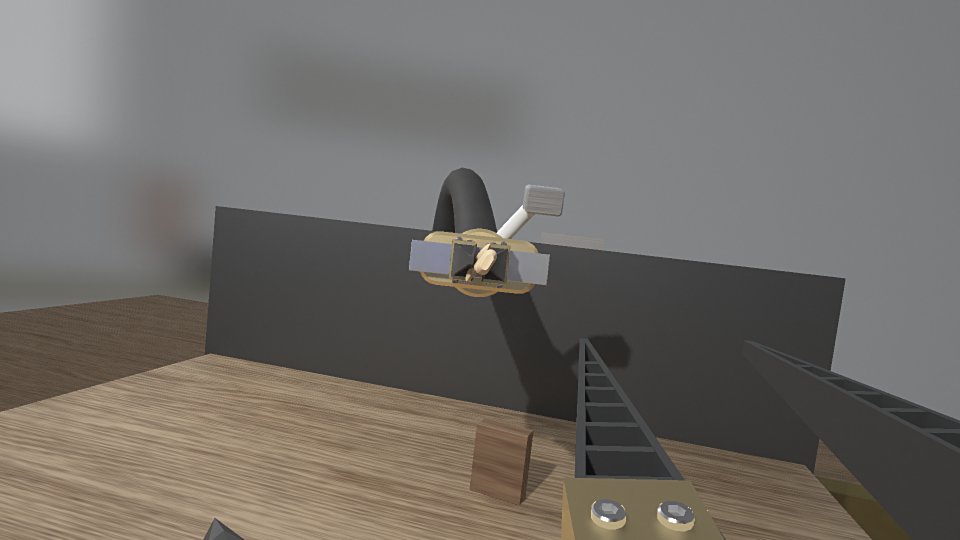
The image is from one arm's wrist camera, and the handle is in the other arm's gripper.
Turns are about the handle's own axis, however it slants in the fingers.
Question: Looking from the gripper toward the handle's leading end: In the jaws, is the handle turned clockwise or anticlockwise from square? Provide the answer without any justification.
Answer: Anticlockwise
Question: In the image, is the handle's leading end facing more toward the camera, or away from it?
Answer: Toward
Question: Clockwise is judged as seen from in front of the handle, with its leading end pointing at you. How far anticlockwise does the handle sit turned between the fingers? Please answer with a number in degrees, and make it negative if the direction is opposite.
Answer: -26
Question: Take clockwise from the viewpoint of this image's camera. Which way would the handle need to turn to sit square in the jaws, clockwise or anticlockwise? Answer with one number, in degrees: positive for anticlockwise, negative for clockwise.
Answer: 26
